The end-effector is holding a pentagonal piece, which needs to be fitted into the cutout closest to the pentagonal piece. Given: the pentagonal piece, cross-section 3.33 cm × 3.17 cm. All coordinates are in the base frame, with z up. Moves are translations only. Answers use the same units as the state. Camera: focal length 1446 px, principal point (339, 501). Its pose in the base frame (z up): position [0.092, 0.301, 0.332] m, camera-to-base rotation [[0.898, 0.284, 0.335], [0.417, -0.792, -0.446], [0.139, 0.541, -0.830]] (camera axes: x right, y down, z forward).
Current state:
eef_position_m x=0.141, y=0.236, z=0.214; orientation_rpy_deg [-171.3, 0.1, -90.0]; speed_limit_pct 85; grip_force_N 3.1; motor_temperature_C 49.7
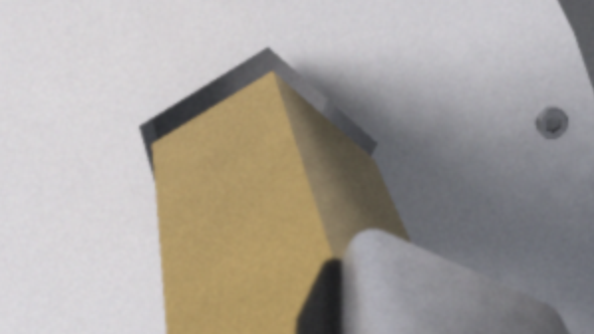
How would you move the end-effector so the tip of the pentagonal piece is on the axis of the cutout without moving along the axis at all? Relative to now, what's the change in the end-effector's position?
x=0.000, y=0.000, z=0.000
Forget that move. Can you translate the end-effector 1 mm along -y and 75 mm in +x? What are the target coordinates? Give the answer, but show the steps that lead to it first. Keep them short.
Now at x=0.141, y=0.236, z=0.214
Move by x=0.075, y=-0.001, z=0.000
x: 0.141 + 0.075 = 0.216
y: 0.236 - 0.001 = 0.235
z: 0.214 + 0.000 = 0.214
So: x=0.216, y=0.235, z=0.214
